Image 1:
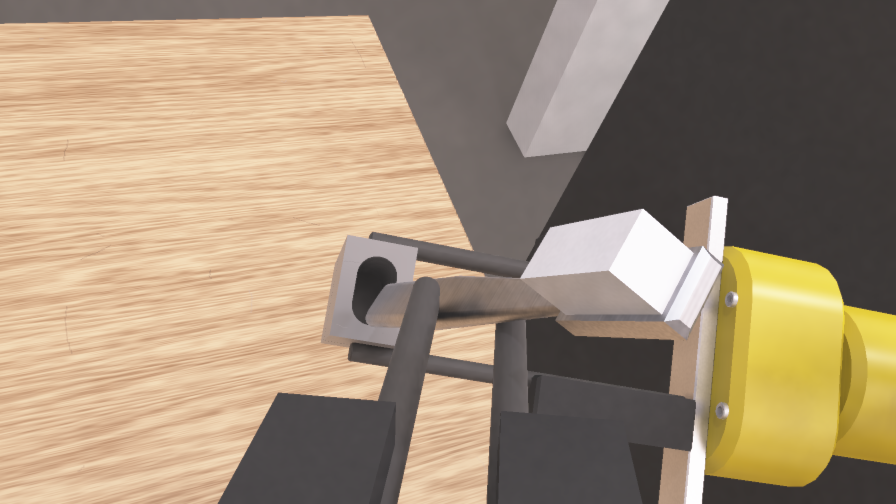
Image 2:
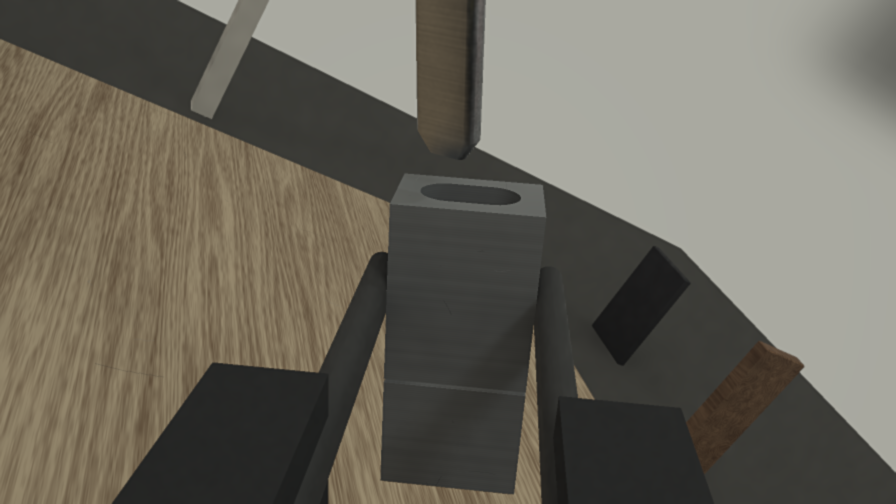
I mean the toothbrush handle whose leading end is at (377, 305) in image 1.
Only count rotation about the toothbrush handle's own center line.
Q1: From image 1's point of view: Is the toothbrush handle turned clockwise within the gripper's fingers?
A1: Yes
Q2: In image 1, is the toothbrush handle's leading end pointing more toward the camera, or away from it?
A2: Away
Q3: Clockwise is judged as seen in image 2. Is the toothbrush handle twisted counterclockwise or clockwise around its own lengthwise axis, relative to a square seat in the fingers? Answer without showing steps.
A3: Clockwise
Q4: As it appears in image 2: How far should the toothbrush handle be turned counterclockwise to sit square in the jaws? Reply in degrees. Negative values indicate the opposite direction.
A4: 29
